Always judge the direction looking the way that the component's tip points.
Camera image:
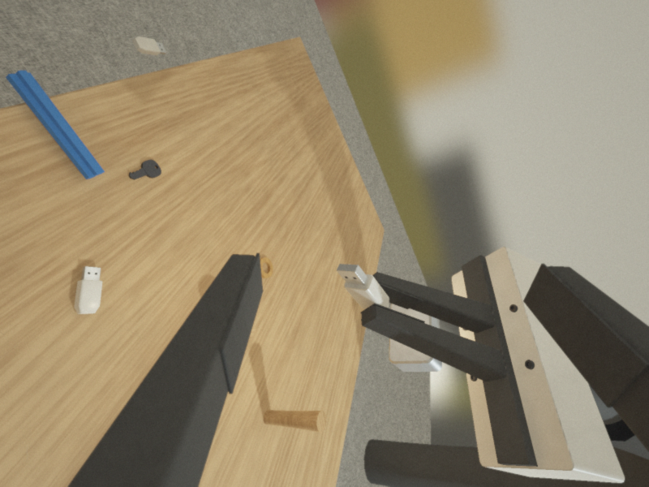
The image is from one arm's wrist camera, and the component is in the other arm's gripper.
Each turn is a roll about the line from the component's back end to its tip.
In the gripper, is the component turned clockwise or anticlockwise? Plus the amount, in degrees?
17 degrees anticlockwise
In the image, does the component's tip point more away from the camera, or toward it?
toward
